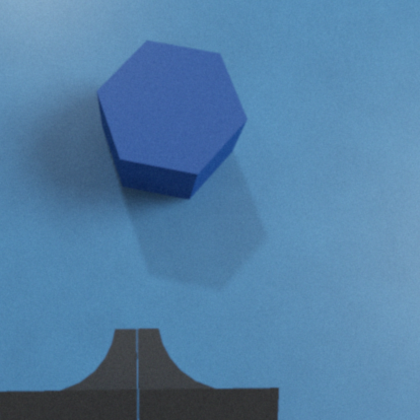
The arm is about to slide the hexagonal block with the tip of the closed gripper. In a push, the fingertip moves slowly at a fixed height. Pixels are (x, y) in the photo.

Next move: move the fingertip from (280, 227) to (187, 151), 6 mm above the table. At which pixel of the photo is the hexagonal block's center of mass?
(168, 123)

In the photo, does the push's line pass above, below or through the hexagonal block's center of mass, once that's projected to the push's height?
Through it

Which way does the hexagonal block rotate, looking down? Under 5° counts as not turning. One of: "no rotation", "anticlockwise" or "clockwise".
no rotation
